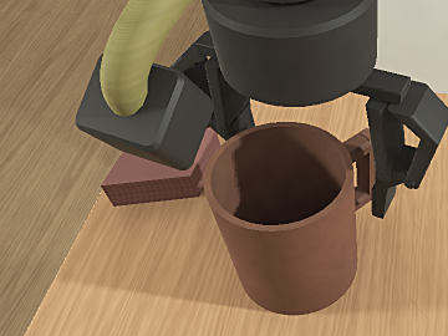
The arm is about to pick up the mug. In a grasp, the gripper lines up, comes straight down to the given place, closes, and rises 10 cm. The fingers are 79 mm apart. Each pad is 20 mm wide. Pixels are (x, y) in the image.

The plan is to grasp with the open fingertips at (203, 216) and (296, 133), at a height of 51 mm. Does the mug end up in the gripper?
No
